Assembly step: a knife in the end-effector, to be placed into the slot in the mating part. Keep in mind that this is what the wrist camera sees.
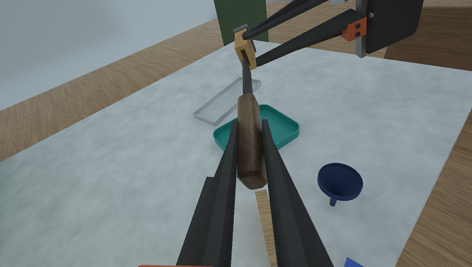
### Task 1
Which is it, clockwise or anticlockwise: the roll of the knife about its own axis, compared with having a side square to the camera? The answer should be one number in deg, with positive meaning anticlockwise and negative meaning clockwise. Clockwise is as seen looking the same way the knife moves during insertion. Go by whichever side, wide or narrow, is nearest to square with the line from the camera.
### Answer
20

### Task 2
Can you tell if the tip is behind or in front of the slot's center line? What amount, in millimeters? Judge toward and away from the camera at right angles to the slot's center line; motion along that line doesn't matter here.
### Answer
in front, 1.0 mm

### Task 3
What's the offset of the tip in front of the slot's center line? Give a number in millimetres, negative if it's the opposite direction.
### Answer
1.0

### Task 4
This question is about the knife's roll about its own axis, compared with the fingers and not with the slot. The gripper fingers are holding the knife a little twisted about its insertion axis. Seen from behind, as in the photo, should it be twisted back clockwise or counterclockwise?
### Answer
Clockwise

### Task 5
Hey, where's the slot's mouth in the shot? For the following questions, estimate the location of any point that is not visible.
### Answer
(245, 58)

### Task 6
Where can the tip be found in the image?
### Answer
(246, 62)

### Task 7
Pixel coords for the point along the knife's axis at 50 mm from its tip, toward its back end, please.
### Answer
(248, 92)

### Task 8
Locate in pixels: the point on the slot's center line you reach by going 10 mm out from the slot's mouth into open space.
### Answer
(246, 63)

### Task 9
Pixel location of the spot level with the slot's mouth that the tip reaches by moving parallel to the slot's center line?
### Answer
(246, 57)
